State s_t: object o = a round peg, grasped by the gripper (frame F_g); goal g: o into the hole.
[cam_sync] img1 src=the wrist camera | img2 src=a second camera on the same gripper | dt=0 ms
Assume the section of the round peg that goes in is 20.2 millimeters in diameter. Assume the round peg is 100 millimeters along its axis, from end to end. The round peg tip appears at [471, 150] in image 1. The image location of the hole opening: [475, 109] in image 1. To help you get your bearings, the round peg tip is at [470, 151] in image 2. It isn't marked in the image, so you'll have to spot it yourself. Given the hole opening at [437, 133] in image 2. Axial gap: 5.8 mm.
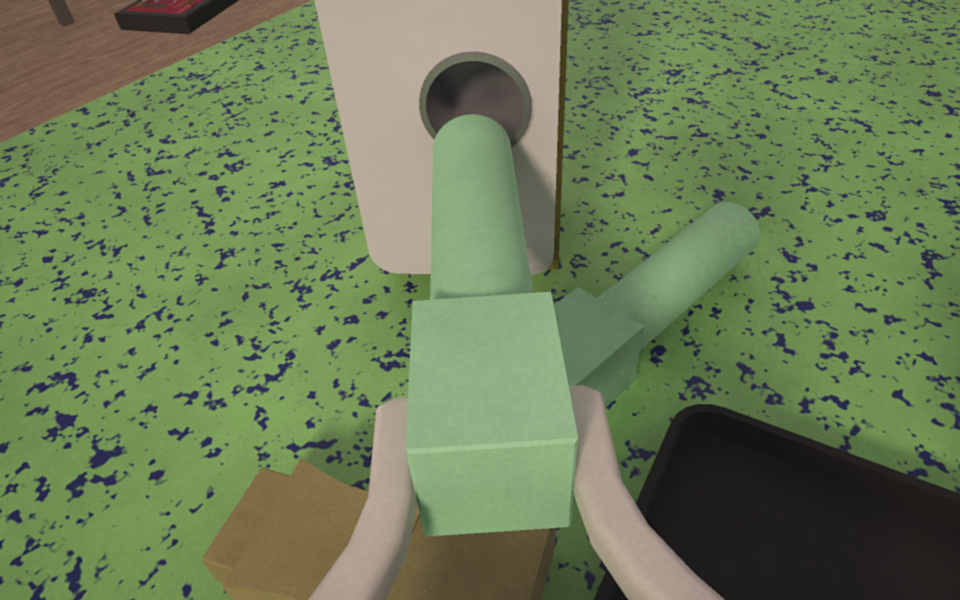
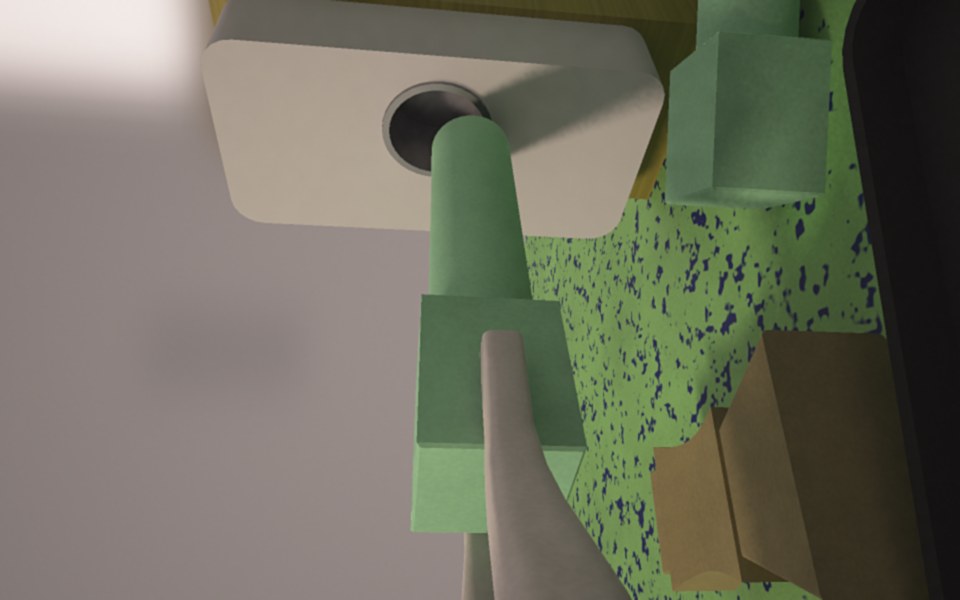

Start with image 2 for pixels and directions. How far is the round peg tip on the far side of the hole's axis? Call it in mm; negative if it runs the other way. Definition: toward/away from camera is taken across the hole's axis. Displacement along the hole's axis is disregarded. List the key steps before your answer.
Image 2: tip at [470, 151], hole at [437, 133]
Image 1: tip at [471, 150], hole at [475, 109]
Let g be the gap along the axis, d the offset away from image 2's camera, and s the offset to the right in image 2
s ≈ 8.5 mm
In image 2 it looks 4.5 mm out along the axis: 0.58 g + 0.81 d - 0.03 s = 4.5
In image 1 it looks 1.2 mm across the axis (right is positive): -0.94 d + 0.33 s = 1.2
Solving: g = 5.8 mm, d = 1.7 mm
Final answer: 1.7
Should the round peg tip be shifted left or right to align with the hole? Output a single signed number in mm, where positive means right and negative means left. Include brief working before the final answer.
Tip at [470, 151], hole at [437, 133]
Gap along the axis ≈ 5.8 mm
Pushed straight in, it lands at [470, 138]
Its miss has a component of 32.1 px right
Scale that way ≈ 3.79 px/mm
Offset = 32.1 / 3.79 = 8.5 mm
Final answer: -8.5
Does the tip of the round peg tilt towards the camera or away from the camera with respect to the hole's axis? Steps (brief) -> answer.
Tip at [470, 151]
50 mm back along its center line: [478, 275]
If it were straight, that would be at [479, 297]
The difference has a component of 20.6 px towards the camera
At about 3.2 px/mm, that's 20.6 / 3.2 = 6.4 mm
Its tail end leans asin(6.4 / 50) = 7° that way, so its tip points away from the camera
Final answer: Away
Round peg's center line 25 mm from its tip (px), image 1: [475, 205]
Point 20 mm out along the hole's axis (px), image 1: [467, 149]
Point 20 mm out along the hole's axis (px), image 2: [438, 182]
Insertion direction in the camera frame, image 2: [-0.05, -0.76, 0.65]
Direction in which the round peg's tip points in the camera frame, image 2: [-0.04, -0.67, 0.74]
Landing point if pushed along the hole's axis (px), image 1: [473, 139]
